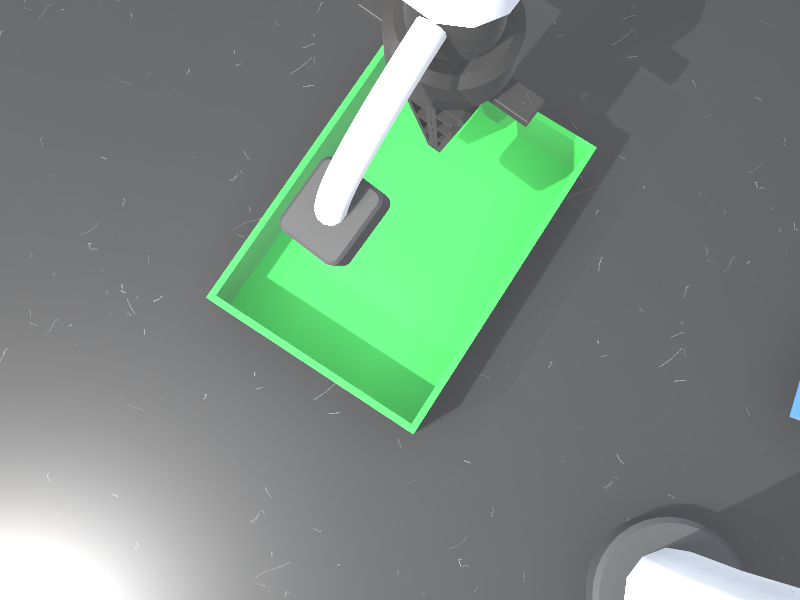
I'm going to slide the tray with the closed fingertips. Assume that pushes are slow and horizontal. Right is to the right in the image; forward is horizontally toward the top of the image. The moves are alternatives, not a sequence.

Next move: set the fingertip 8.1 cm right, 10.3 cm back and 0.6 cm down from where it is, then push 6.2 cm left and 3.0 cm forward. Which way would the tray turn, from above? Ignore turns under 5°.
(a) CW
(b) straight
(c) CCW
b

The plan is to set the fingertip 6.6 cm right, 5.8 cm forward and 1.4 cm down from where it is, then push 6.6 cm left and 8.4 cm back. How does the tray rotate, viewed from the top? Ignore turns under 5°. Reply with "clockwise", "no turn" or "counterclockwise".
no turn
